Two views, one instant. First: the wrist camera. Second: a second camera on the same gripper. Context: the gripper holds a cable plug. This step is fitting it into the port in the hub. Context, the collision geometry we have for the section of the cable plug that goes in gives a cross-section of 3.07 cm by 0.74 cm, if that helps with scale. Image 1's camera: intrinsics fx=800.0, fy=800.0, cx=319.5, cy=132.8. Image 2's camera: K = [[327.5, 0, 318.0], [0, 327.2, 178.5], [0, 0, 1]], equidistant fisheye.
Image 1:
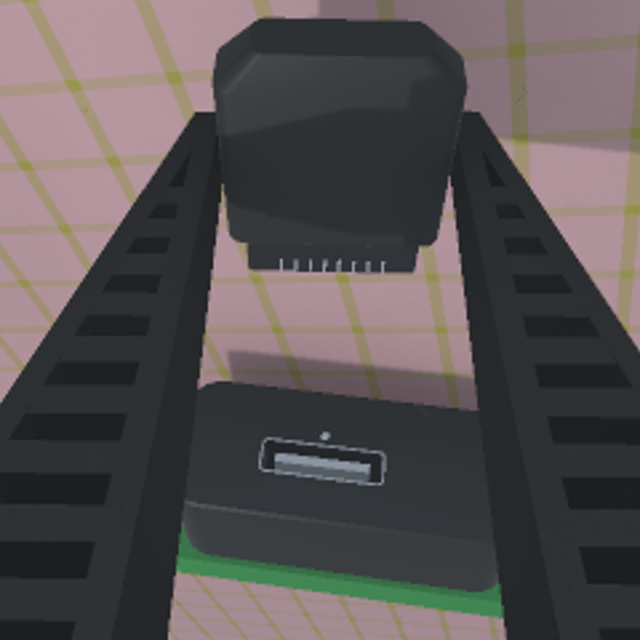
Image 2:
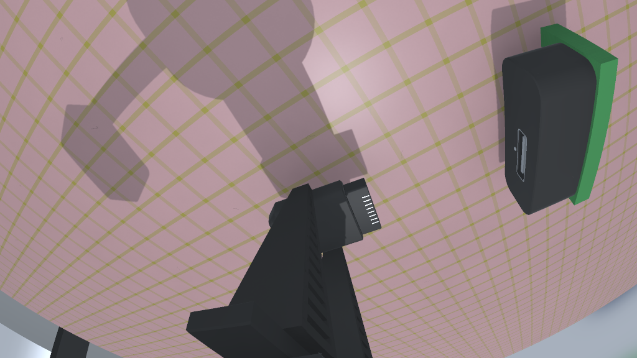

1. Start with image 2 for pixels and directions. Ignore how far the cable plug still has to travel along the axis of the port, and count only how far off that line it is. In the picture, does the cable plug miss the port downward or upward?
It misses upward in the picture.

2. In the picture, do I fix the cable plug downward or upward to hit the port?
Fix it downward in the picture.

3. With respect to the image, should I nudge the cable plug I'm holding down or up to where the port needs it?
down

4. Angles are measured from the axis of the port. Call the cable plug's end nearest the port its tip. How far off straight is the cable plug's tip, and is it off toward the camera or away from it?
2.5°, away from the camera

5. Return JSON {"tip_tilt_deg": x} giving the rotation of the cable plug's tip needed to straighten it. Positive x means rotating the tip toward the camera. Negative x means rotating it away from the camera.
{"tip_tilt_deg": 2.5}
